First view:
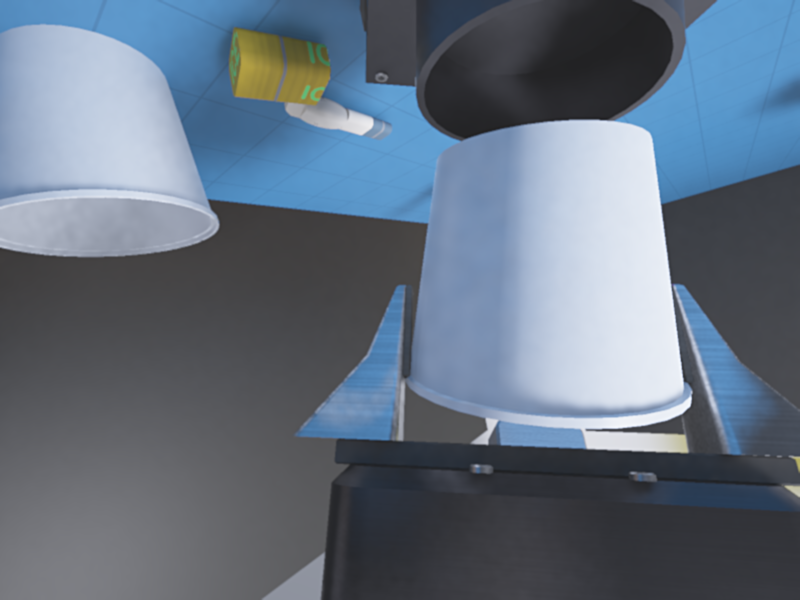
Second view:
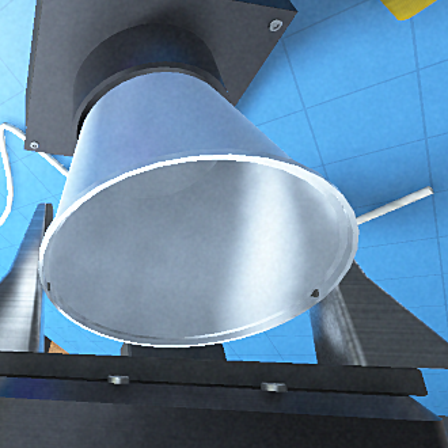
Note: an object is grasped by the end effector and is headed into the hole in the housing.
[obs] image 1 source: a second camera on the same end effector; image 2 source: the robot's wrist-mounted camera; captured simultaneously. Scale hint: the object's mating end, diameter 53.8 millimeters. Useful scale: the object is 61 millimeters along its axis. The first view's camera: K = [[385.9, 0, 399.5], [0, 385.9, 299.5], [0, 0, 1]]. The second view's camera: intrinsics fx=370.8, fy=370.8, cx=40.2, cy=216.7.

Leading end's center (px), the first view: (535, 157)
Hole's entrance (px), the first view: (536, 91)
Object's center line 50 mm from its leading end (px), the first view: (532, 336)
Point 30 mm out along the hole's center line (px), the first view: (538, 204)
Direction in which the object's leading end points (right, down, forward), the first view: [-0.01, -1.00, -0.09]
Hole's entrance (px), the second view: (148, 132)
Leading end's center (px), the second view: (151, 143)
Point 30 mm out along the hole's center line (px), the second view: (156, 187)
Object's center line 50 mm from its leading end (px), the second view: (175, 243)
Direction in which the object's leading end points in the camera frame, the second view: [0.09, -0.69, 0.72]
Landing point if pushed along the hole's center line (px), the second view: (147, 118)
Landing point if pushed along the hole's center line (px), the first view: (534, 106)
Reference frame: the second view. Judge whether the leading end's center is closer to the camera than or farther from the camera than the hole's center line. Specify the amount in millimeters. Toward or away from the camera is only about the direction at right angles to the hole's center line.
Closer, 7.2 mm
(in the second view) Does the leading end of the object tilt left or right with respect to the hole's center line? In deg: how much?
Left, 2°
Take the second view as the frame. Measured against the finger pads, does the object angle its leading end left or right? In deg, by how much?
0°
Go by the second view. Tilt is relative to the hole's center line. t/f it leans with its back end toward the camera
true
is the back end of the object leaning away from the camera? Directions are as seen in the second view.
no
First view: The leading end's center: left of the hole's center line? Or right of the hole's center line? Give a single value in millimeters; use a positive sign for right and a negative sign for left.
-0.6
